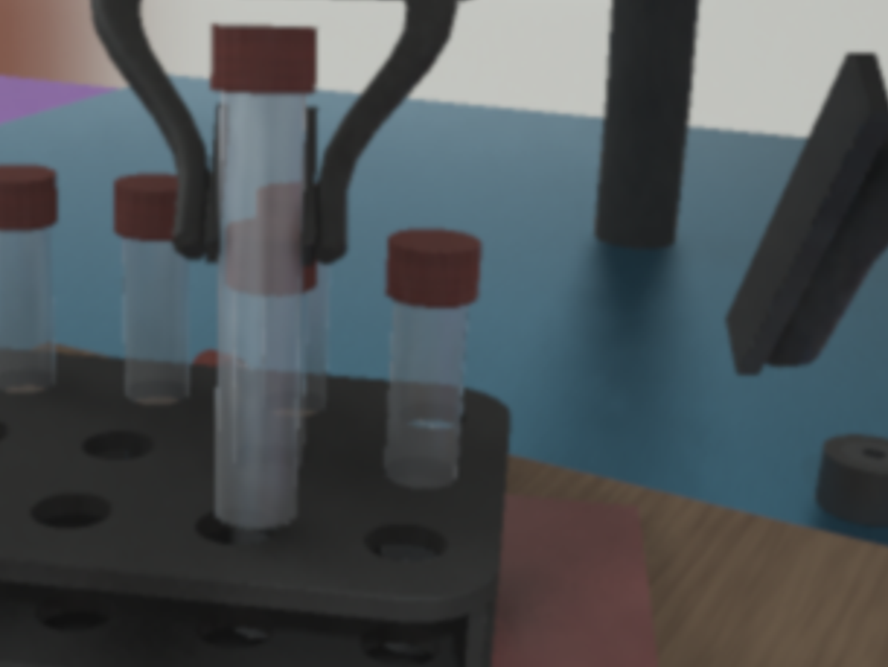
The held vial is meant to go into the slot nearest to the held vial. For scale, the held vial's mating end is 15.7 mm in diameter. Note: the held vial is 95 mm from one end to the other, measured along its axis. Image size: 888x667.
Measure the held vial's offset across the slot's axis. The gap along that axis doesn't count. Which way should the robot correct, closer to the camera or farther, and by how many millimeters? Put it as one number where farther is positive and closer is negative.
+2.7 mm
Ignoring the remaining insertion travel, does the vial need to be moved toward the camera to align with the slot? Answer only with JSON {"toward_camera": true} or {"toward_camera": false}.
{"toward_camera": false}
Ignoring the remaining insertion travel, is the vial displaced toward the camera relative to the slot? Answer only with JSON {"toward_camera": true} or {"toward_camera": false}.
{"toward_camera": true}
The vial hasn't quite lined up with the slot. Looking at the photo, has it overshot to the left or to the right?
It has overshot to the right.
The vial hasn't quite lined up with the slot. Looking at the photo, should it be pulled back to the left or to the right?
It should be pulled back to the left.
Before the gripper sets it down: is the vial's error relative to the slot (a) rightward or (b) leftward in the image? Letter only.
a
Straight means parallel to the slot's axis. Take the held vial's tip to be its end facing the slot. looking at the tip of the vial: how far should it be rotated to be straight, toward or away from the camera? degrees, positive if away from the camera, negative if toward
+7°
